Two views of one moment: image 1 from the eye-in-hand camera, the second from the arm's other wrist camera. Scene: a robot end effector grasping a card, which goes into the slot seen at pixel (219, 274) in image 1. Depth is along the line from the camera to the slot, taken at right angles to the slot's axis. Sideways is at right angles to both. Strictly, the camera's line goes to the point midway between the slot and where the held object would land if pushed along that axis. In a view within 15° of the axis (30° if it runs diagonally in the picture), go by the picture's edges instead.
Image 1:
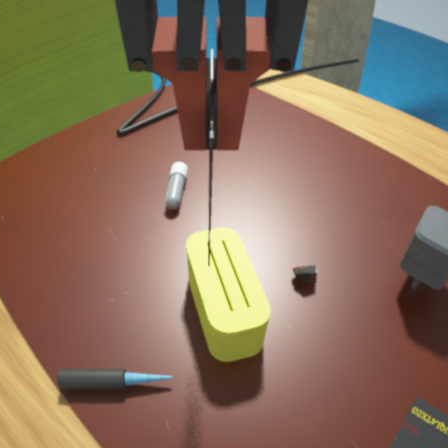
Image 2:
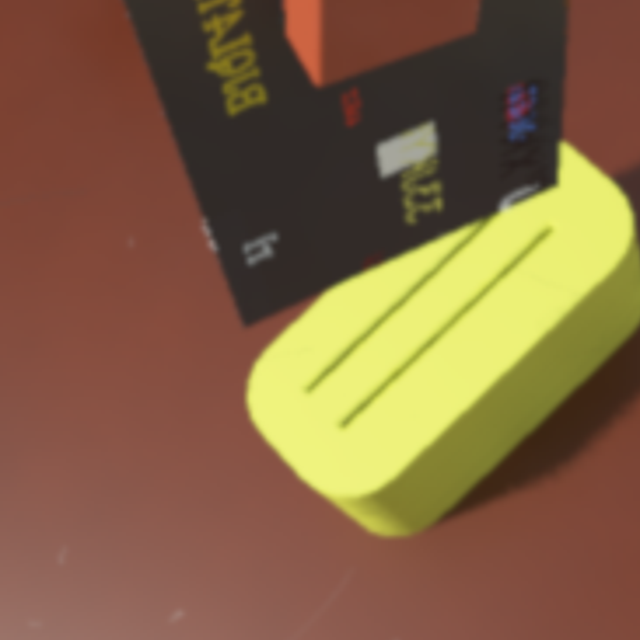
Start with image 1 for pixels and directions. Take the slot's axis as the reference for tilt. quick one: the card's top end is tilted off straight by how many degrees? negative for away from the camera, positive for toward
+12°

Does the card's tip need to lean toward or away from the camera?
It needs to lean toward the camera.

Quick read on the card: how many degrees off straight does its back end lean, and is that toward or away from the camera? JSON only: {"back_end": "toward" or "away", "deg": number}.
{"back_end": "toward", "deg": 12}

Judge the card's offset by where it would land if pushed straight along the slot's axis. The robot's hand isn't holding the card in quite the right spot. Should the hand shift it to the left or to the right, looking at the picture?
It should shift it to the right.

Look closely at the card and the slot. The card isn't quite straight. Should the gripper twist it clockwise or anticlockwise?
anticlockwise

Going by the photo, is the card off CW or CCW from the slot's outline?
It's off 15° CW.
